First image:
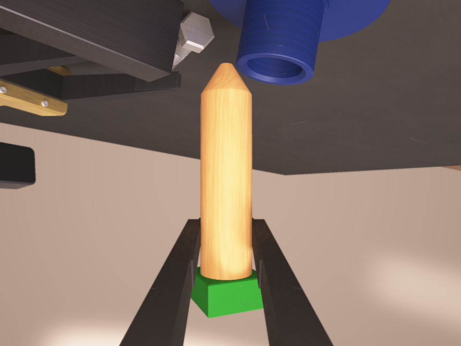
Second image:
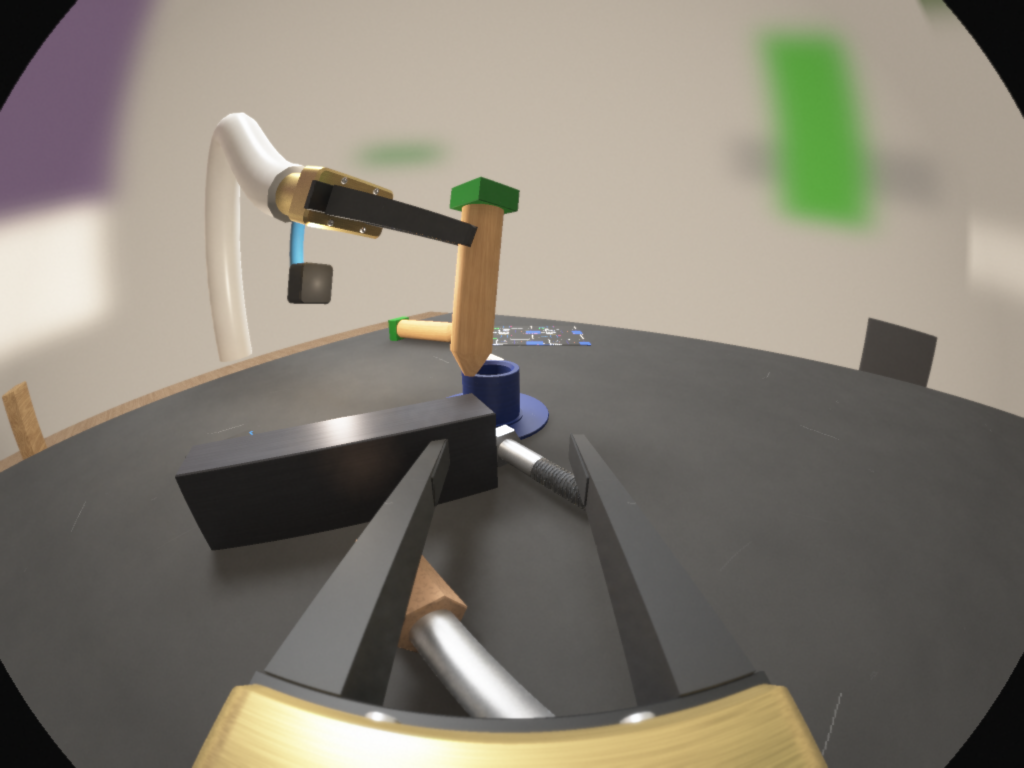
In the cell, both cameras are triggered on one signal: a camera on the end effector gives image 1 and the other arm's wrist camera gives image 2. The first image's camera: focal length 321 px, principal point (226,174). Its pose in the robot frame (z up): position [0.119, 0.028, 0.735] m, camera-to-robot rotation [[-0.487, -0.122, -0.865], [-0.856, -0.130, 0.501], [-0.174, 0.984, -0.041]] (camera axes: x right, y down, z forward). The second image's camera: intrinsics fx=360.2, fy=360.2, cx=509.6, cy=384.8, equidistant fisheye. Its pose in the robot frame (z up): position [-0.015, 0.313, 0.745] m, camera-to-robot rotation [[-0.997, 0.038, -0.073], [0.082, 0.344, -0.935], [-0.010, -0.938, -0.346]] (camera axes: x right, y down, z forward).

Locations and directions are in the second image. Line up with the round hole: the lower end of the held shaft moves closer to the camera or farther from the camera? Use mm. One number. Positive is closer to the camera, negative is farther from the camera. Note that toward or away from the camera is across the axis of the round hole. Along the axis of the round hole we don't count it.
-18.9
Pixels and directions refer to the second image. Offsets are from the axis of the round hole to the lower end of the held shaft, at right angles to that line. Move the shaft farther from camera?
Yes
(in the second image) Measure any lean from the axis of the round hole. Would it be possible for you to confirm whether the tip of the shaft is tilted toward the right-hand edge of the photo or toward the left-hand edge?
It is tilted toward the left-hand edge.
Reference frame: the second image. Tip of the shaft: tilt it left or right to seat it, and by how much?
Right by 6°
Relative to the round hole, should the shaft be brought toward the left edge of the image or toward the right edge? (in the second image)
It should be brought toward the right edge.
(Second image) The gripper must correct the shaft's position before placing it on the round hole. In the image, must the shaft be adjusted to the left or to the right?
To the right
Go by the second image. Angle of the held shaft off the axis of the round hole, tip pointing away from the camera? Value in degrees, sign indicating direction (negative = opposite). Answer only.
-8
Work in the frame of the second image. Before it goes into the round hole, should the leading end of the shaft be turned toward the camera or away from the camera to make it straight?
away
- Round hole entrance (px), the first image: (273,71)
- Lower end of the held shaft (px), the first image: (226,65)
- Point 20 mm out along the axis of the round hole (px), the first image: (266,111)
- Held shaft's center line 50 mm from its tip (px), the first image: (226,170)
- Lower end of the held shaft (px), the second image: (469,375)
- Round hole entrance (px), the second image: (490,367)
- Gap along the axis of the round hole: 1.7 mm
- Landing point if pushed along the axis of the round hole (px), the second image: (469,378)
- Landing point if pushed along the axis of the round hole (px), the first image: (226,61)
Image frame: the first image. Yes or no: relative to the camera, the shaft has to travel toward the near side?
No
